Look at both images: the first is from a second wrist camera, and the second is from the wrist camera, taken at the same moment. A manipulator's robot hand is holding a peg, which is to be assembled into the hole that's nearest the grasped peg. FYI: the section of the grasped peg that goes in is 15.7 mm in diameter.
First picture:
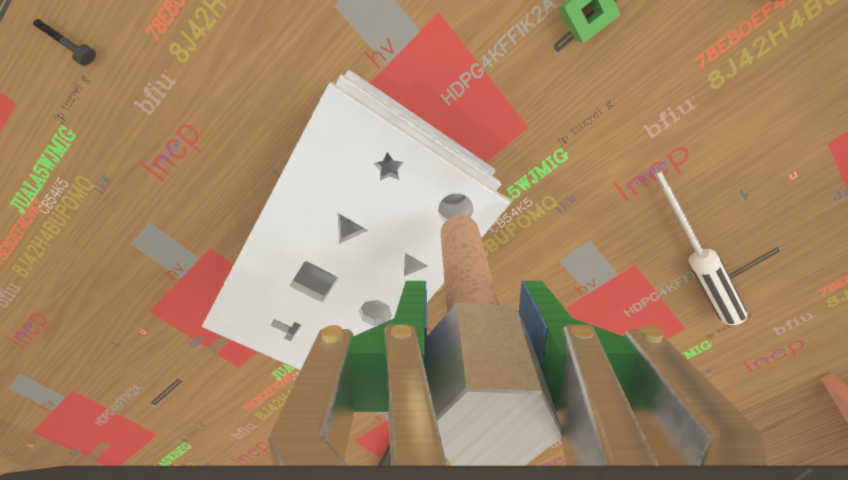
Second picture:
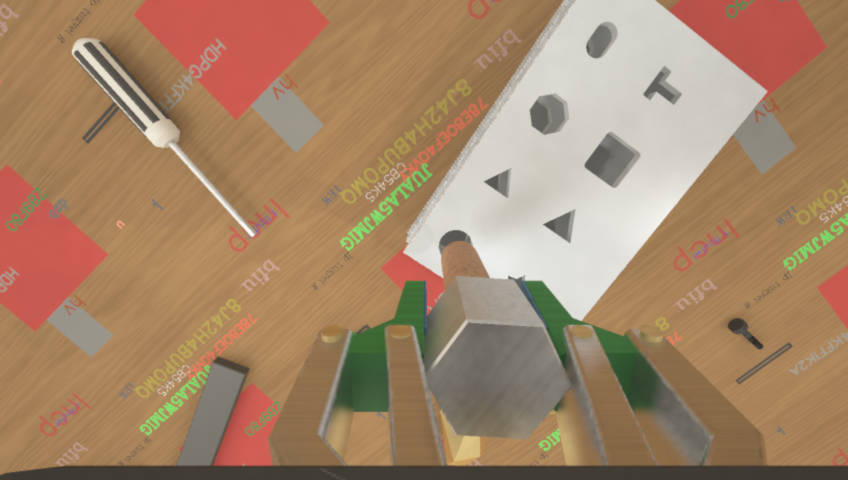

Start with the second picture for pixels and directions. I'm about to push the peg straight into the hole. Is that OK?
Yes. It's lined up and straight, so push it straight in.
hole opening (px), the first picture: (455, 209)
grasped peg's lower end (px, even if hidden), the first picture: (459, 230)
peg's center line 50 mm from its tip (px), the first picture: (472, 307)
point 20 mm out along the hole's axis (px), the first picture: (459, 230)
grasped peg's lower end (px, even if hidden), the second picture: (459, 258)
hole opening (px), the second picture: (455, 246)
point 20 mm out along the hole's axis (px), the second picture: (459, 257)
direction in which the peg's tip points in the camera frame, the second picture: [0.00, -0.22, 0.98]
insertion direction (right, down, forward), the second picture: [0.00, -0.22, 0.98]
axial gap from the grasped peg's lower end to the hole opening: 21 mm
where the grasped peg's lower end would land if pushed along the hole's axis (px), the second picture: (455, 246)
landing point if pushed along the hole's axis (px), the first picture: (455, 209)
